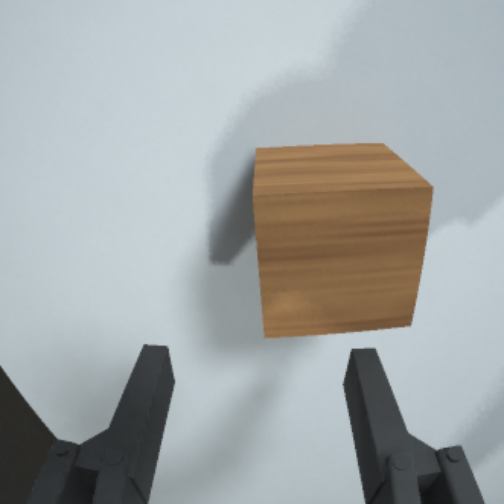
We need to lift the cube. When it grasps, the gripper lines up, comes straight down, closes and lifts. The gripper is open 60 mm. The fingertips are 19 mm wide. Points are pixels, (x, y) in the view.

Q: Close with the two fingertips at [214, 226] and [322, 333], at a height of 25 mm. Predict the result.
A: It slips out as the fingers close.
